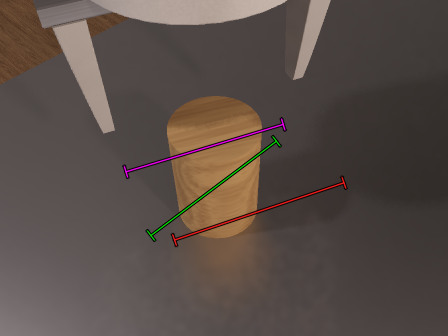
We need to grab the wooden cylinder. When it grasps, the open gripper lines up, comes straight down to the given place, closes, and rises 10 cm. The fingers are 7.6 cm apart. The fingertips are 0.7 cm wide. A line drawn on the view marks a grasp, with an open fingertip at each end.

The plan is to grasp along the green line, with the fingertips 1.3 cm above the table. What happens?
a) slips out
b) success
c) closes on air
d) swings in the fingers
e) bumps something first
b
